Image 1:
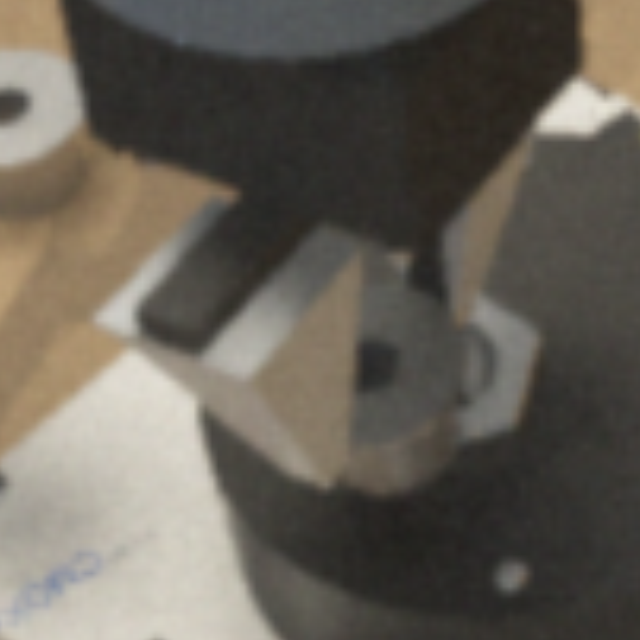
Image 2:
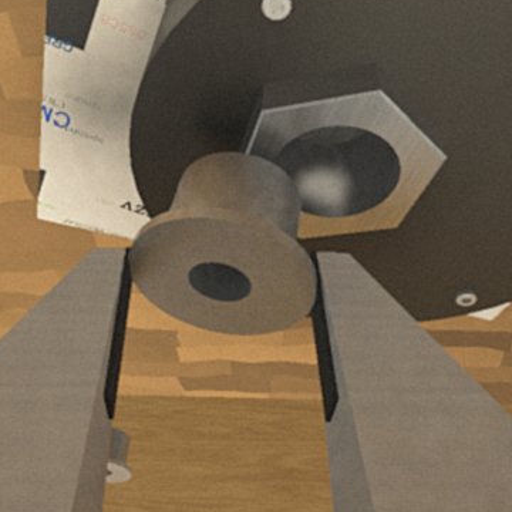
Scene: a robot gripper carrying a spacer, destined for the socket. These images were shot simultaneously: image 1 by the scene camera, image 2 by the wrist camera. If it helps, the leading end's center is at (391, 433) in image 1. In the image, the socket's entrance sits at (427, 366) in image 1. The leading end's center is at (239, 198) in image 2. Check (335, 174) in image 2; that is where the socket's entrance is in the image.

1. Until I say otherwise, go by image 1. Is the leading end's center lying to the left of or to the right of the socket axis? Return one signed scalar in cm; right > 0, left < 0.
-0.76

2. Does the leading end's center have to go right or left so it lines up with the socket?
Right

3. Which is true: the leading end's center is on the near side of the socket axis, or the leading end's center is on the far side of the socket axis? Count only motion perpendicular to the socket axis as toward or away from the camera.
Near side

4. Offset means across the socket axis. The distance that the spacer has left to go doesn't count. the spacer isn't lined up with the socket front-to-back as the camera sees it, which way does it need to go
back, away from the camera

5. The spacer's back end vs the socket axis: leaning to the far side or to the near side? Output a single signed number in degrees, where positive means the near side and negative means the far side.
5

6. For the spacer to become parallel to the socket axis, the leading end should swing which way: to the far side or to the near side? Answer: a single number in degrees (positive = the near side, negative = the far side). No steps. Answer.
5
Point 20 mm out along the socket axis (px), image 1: (409, 280)
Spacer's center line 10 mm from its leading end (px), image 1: (378, 396)
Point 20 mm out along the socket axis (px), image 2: (343, 267)
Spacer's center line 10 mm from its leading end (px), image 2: (229, 242)
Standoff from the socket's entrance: 0.38 cm
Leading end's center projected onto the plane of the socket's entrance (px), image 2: (240, 183)
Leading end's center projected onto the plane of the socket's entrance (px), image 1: (395, 448)

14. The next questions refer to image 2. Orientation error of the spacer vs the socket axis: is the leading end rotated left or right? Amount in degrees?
Right, 6°

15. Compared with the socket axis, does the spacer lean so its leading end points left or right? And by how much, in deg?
Right, 6°

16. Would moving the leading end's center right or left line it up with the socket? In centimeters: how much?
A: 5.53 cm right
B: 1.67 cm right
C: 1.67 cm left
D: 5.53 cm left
B

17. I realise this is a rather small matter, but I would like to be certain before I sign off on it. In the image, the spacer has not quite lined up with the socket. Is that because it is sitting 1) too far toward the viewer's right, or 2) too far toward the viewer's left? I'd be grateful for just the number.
2
